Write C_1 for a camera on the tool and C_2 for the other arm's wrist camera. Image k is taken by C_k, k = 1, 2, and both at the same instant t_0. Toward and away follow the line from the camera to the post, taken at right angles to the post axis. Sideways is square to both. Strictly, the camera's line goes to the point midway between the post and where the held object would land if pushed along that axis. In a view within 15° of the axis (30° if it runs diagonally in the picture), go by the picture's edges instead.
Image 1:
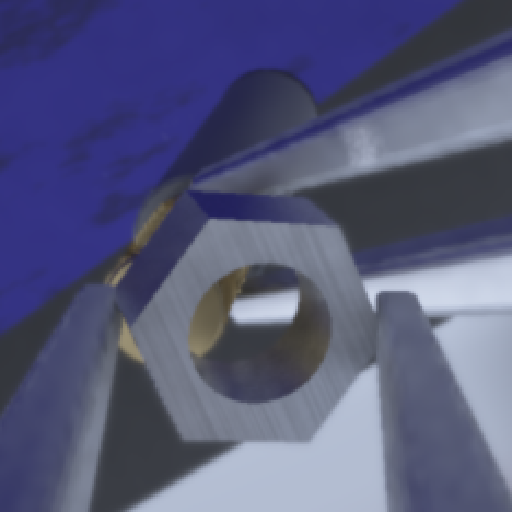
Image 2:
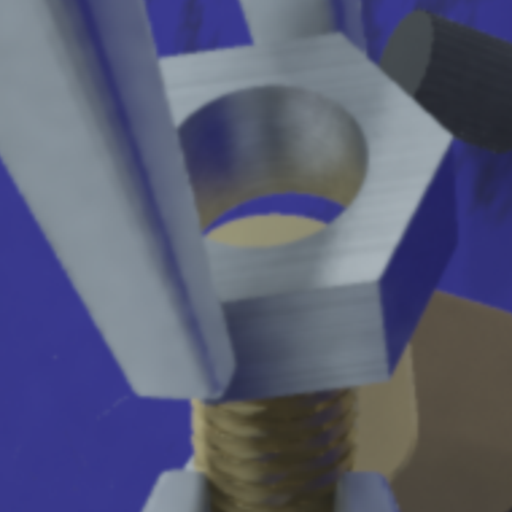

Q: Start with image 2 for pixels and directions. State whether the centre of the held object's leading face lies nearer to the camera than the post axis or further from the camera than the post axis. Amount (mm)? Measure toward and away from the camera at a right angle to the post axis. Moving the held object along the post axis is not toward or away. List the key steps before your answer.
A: Image 2: leading end at (282, 269), post at (276, 256)
Image 1: leading end at (232, 297), post at (162, 310)
Let g be the gap along the axis, d the offset away from image 2's camera, and s the offset to the right in image 2
s ≈ 0.6 mm
In image 2 it looks -1.1 mm out along the axis: 0.85 g + 0.53 d = -1.1
In image 1 it looks 6.6 mm across the axis (right is positive): -0.68 d - 0.73 s = 6.6
Solving: g = 5.2 mm, d = -10.3 mm
Answer: nearer, 10.3 mm

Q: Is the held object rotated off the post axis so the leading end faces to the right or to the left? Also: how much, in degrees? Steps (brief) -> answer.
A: Leading end at (282, 269)
10 mm back along its center line: (268, 192)
If it were straight, that would be at (283, 164)
The difference has a component of 14.4 px to the left
At about 12.52 px/mm, that's 14.4 / 12.52 = 1.2 mm
Its back end leans asin(1.2 / 10) = 7° that way, so its leading end points to the right
Answer: right, 7°

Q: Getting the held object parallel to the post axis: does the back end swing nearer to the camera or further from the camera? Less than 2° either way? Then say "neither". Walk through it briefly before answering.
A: If it were straight, the held object would be seen about 57° from end-on
It's seen about 38° from end-on
Its back end leans 57 - 38 = 19° nearer to the camera, so its leading end points further from the camera
Answer: further
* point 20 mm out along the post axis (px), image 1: (130, 367)
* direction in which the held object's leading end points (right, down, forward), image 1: [-0.25, -0.24, 0.94]
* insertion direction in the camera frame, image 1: [0.12, -0.24, 0.96]
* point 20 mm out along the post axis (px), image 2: (276, 54)
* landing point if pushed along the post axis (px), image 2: (282, 321)
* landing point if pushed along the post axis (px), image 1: (238, 284)

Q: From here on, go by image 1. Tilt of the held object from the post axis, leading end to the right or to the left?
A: left

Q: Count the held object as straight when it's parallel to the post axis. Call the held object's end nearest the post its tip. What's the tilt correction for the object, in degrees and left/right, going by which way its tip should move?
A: 19° right
